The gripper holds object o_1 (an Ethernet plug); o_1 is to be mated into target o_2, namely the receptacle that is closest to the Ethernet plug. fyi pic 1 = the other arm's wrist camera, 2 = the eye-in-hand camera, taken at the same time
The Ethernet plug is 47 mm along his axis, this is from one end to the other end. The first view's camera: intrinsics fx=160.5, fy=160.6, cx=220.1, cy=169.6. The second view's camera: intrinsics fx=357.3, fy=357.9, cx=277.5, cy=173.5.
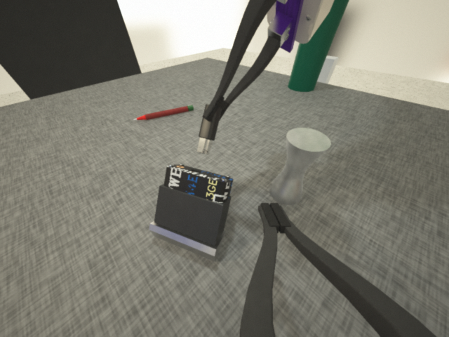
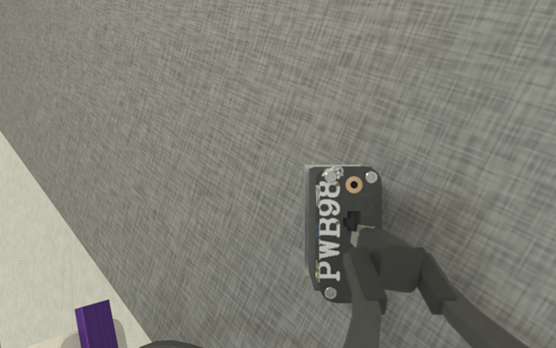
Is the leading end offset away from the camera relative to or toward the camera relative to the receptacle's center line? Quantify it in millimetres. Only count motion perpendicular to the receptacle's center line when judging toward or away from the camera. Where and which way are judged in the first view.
toward, 1.8 mm
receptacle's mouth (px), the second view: [354, 222]
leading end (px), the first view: [203, 153]
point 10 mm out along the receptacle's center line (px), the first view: [197, 161]
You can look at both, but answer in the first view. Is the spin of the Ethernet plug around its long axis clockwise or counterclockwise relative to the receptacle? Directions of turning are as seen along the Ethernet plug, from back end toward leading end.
clockwise
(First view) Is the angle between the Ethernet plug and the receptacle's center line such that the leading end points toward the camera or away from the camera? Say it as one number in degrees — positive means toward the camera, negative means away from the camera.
0
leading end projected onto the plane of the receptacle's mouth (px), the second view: [353, 231]
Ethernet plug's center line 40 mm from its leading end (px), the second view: [392, 262]
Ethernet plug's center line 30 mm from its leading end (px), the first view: [209, 124]
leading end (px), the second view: [363, 238]
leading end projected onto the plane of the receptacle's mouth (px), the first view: [199, 172]
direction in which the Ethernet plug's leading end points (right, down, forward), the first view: [-0.24, 0.96, 0.15]
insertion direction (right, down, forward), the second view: [0.01, 0.01, 1.00]
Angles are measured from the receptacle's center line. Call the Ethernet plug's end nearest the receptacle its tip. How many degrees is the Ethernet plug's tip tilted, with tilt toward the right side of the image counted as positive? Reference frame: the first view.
-2°
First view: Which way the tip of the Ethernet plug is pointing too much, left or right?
It points too much to the left.
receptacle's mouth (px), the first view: [195, 171]
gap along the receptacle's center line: 20.3 mm
